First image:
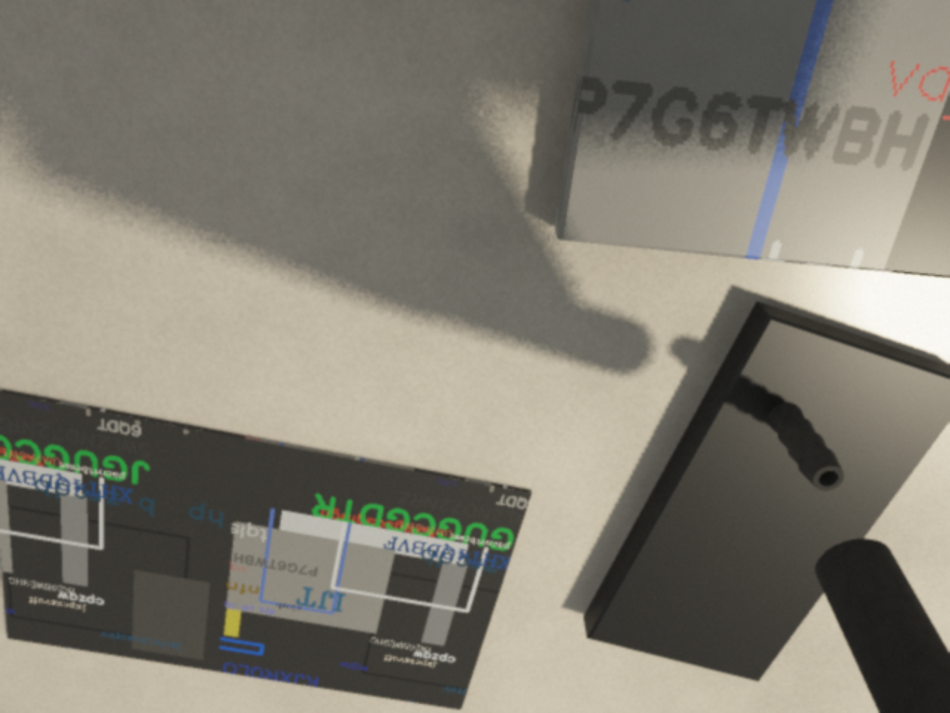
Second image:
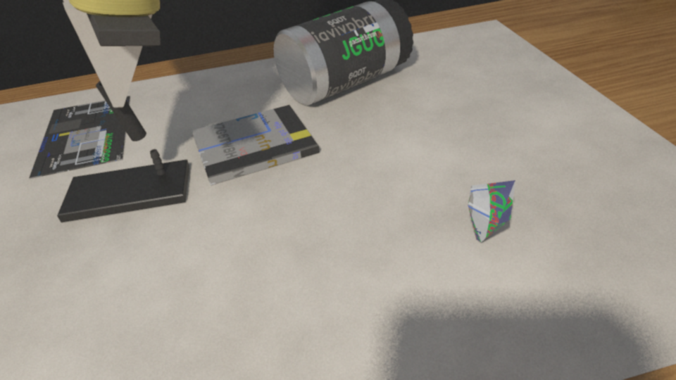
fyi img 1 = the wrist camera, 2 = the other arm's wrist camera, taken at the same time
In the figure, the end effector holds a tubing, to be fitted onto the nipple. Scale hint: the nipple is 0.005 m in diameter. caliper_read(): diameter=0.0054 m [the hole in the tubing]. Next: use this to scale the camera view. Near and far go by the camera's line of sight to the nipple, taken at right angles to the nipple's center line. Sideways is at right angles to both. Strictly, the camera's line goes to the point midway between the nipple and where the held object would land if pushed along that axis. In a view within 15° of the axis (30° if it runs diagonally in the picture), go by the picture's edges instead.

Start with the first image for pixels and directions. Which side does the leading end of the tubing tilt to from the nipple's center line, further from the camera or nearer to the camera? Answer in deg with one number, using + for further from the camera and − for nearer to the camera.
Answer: -8.0

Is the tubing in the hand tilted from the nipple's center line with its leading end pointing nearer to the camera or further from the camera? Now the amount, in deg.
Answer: 8.0 degrees nearer

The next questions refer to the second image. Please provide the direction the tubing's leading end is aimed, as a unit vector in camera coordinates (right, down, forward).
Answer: [0.21, 0.70, 0.69]

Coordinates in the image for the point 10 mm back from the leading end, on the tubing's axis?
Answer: (129, 121)

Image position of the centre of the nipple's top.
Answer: (153, 150)

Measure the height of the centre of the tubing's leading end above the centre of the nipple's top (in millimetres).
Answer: 10.6

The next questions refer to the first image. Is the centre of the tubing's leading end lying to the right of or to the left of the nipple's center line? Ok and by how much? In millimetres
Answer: 3.2 mm left

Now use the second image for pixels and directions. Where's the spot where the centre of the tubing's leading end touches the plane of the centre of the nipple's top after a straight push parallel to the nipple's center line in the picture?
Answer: (145, 152)

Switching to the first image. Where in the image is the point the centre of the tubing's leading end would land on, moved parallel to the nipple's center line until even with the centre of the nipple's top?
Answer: (815, 504)

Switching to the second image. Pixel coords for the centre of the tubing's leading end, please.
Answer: (139, 136)

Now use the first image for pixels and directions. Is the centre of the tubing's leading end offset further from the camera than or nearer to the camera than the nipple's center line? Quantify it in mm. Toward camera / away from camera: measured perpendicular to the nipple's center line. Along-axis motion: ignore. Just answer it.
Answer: 2.8 mm further

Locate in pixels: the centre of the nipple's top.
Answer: (828, 478)

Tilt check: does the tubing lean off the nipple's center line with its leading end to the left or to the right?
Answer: right

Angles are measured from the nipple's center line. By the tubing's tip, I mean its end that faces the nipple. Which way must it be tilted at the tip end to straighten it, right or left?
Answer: left

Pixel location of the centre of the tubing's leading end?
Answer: (851, 561)

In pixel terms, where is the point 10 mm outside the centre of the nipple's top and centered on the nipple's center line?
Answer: (865, 530)

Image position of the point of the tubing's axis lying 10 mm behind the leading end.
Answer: (891, 637)

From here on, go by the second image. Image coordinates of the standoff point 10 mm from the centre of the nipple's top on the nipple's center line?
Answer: (147, 135)
